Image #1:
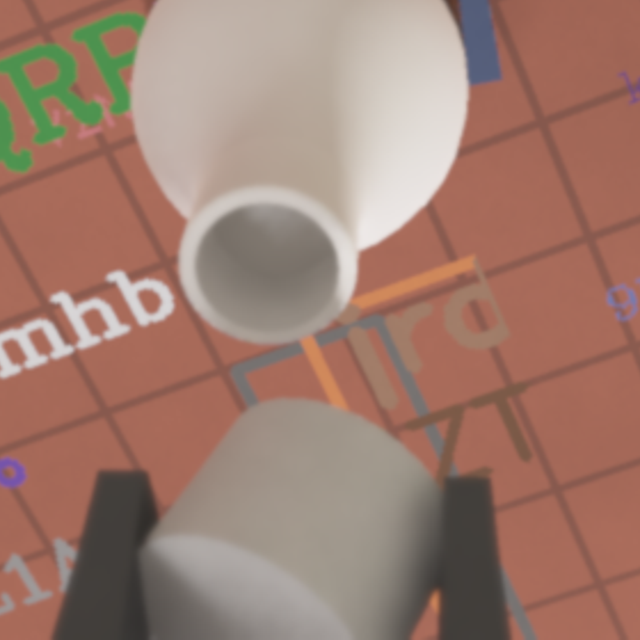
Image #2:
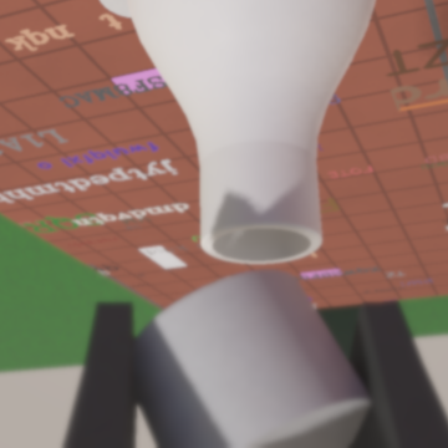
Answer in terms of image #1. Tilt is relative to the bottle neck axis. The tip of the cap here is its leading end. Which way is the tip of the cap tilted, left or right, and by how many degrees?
Right, 22.8 degrees
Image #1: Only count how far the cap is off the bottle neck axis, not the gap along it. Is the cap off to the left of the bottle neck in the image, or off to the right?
It's off to the right.
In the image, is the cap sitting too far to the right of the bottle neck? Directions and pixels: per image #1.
Yes
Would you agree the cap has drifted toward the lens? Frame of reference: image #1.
No
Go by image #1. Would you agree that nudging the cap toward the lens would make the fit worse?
No
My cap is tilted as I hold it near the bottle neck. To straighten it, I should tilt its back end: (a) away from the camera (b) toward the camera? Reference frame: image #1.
b
